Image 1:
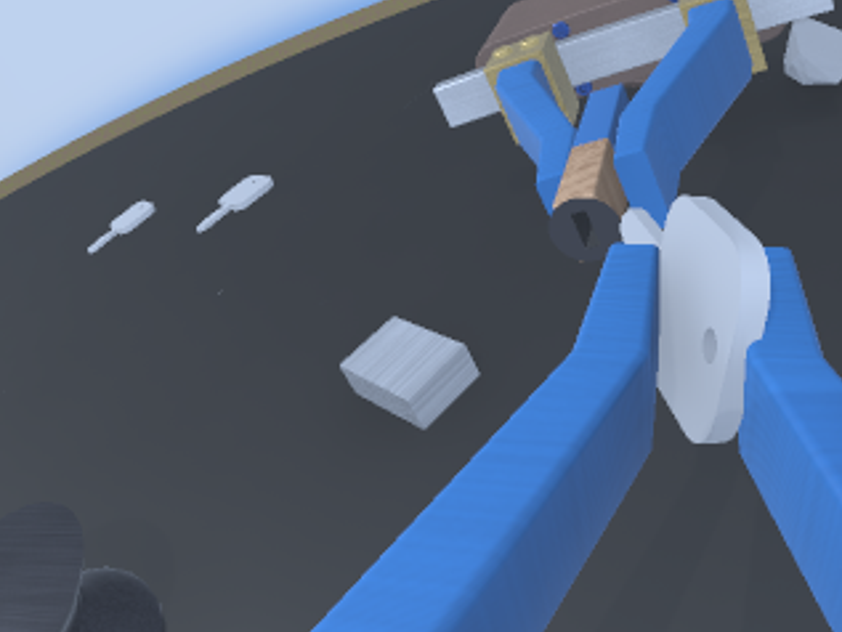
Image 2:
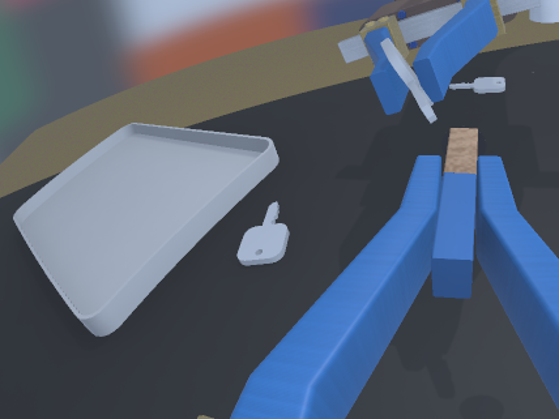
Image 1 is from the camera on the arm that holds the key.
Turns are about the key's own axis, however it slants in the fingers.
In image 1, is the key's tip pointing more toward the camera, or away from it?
away

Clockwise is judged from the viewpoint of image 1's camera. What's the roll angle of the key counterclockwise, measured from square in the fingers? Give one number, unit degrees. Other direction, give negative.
-10
